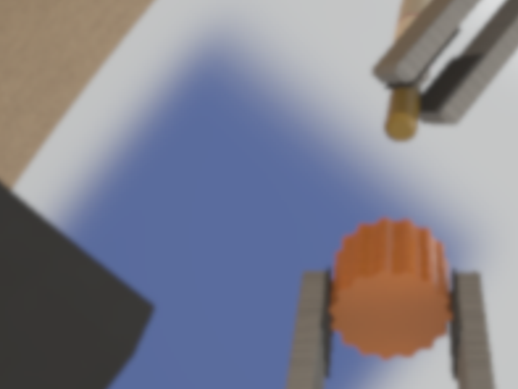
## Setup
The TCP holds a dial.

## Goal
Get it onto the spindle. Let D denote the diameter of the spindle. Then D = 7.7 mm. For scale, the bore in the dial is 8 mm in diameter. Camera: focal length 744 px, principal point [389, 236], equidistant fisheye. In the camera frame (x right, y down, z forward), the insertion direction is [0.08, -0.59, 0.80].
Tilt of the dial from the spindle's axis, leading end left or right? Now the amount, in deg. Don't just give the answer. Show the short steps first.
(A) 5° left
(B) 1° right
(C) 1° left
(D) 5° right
Leading end at [391, 262]
10 mm back along its center line: [390, 289]
If it were straight, that would be at [387, 289]
The difference has a component of 3.3 px right
At about 4.23 px/mm, that's 3.3 / 4.23 = 0.8 mm
Its rear end leans asin(0.8 / 10) = 5° that way, so its leading end points left
Final answer: A

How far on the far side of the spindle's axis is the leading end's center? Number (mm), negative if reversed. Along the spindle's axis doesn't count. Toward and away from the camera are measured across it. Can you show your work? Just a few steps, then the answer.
Leading end at [391, 262], spindle at [400, 130]
Gap along the axis ≈ 4.7 mm
Pushed straight on, it lands at [392, 251]
Its miss has a component of 120.6 px away from the camera
Scale that way ≈ 3.49 px/mm
Offset = 120.6 / 3.49 = 34.6 mm
Final answer: +34.6

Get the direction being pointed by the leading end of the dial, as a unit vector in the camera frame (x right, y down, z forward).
[0.01, -0.61, 0.80]

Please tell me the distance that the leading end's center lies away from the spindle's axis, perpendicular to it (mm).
34.6 mm
